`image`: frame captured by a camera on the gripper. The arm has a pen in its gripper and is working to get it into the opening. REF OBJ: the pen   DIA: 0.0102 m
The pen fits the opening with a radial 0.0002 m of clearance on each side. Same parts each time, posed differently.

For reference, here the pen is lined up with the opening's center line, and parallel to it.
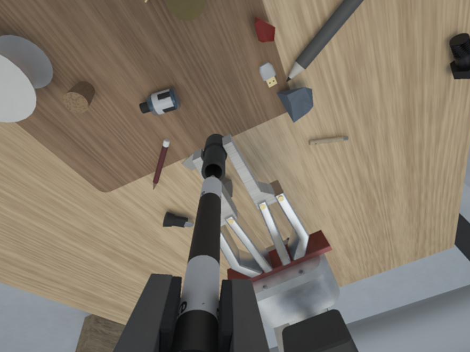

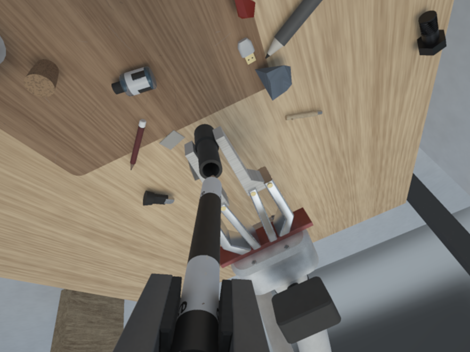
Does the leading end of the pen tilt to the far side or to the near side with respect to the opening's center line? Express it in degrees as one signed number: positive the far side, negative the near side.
9
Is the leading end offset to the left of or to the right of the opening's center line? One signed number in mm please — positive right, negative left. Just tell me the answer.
1
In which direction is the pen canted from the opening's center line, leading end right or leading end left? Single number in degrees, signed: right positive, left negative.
6
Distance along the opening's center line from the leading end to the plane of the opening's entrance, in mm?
10 mm
